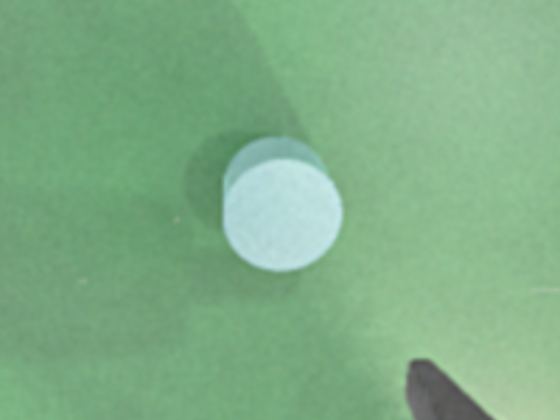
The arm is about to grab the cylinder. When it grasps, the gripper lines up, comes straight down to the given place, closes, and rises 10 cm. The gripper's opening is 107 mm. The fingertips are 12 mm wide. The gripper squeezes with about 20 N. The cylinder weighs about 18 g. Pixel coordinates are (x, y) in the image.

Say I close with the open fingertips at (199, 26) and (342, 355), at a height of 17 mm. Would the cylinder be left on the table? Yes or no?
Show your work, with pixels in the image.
Way in: clear.
The fingers overlap it by 8 mm from their tips.
Width at the pads: 31 mm
Once gripped, the pads press on it head-on.
Weight: about 18 g
Center of mass: (278, 201), 0 mm horizontally from the middle of where it's gripped
The pads can hold that.
Answer: No
